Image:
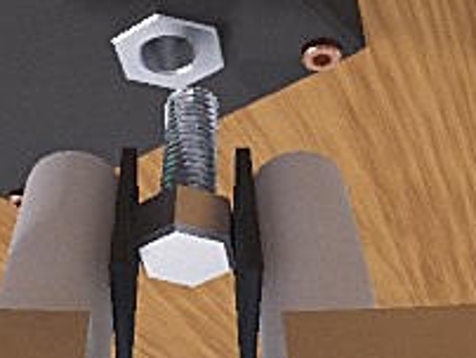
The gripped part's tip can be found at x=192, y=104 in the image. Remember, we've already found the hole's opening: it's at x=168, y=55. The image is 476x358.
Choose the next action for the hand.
Swing the gripped part's rear end 2° right and 9° to the far side, pivoting on its tip. Move the gripped part 3.7 mm left and 3.2 mm to the near side. Then push it straight in.
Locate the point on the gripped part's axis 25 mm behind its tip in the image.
x=185, y=237
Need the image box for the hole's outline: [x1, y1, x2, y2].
[140, 37, 196, 73]
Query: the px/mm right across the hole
6.5
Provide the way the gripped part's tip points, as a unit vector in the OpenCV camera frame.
[0.04, -0.68, 0.73]
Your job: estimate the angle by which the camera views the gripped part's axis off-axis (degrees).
45°
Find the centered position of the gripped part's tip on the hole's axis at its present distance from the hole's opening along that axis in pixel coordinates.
x=168, y=91
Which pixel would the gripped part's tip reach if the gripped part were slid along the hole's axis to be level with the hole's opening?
x=192, y=68
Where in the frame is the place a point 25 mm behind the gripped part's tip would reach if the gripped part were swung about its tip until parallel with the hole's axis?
x=193, y=252
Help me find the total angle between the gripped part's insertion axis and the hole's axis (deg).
9°
